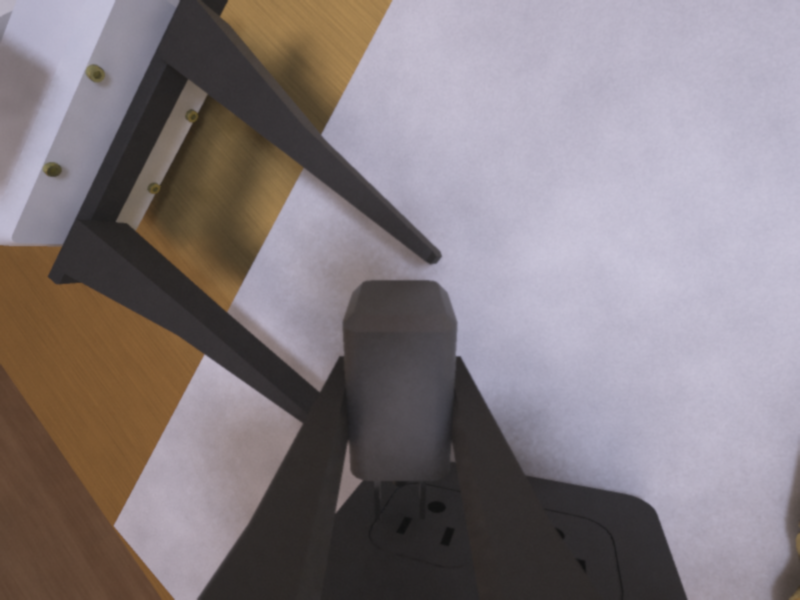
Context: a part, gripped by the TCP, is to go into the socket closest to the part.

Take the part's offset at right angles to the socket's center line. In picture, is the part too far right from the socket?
No
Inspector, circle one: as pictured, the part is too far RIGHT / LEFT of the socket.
Left
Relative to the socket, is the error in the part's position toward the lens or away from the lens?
Away from the lens
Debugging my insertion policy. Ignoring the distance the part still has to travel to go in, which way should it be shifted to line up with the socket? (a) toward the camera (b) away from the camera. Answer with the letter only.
a
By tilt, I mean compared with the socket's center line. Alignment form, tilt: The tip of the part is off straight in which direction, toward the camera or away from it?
The tip is off straight by 12.3° away from the camera.
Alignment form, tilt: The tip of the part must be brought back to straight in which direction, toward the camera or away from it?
The tip must be brought back 12.3° toward the camera.
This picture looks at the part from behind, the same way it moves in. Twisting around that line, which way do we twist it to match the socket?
Clockwise.
